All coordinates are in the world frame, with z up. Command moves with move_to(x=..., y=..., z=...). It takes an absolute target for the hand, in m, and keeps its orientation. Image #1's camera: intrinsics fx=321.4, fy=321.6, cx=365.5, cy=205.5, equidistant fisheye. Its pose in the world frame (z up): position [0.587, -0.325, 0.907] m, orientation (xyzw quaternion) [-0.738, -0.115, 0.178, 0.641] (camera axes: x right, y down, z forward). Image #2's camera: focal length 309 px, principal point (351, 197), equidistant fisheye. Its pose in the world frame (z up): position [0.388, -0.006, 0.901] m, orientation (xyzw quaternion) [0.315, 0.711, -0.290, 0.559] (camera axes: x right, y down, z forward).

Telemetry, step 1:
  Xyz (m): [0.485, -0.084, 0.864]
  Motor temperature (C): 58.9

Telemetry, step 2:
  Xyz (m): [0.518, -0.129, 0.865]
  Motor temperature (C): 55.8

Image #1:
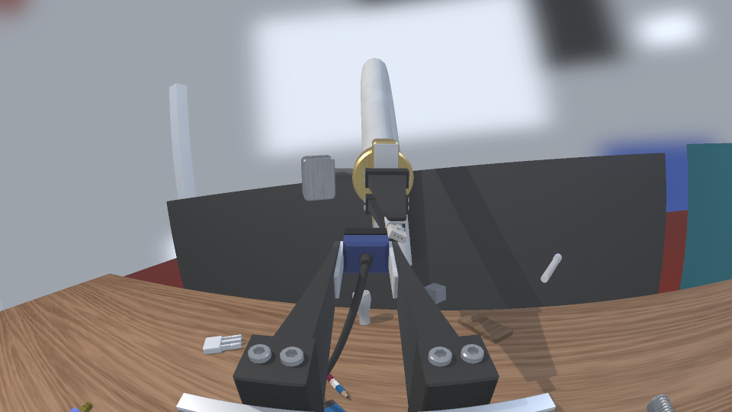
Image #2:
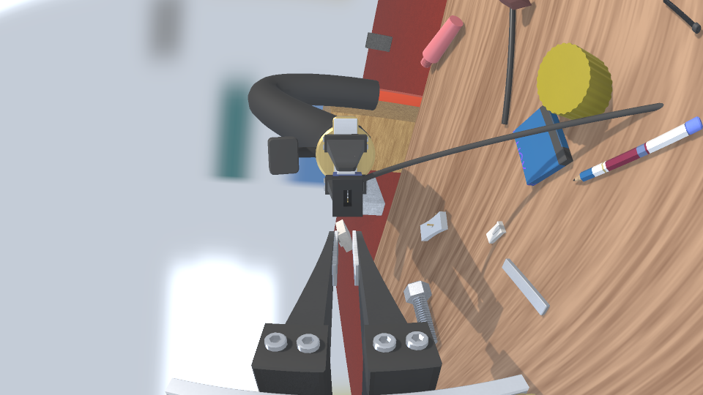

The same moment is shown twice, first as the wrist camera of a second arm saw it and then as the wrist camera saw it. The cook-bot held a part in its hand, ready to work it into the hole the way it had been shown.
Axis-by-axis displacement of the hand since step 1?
[0.033, -0.045, 0.001]

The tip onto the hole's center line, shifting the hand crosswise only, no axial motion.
move_to(x=0.500, y=-0.136, z=0.864)
